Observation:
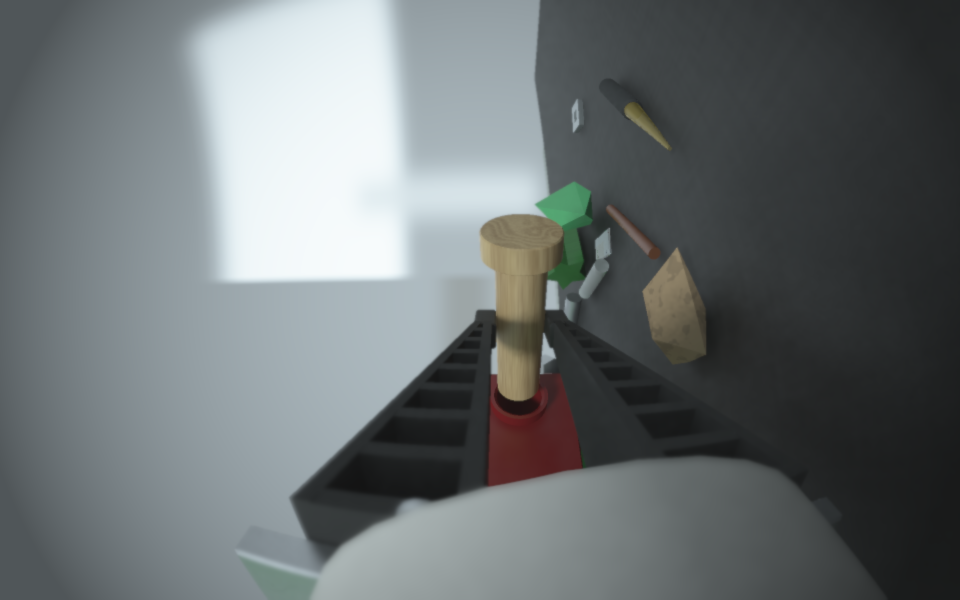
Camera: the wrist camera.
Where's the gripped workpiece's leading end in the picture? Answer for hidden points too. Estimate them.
(518, 387)

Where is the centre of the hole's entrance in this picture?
(519, 394)

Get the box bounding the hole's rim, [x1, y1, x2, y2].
[496, 377, 542, 413]

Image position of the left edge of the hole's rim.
(496, 393)

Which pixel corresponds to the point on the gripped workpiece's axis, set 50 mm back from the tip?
(520, 305)

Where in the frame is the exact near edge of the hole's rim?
(517, 413)

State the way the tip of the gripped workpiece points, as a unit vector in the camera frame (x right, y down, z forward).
[0.05, 0.81, 0.59]

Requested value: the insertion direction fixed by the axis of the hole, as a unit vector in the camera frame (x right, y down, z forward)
[0.03, 0.78, 0.62]

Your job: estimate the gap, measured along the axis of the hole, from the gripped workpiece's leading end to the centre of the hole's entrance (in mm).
3 mm

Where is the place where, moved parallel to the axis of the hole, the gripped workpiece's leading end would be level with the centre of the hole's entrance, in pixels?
(518, 390)

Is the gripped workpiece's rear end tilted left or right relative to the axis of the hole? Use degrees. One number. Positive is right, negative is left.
-1.5

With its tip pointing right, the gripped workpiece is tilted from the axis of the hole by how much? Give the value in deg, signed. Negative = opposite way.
1.5

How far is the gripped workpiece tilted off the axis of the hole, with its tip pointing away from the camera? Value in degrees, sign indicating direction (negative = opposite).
-2.2

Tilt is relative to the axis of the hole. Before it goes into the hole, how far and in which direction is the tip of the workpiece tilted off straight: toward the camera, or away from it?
2.2° toward the camera

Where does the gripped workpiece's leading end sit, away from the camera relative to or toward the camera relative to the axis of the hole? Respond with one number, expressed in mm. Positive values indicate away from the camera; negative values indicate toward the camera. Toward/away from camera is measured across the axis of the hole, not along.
3

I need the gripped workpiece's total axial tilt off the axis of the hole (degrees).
2.7°
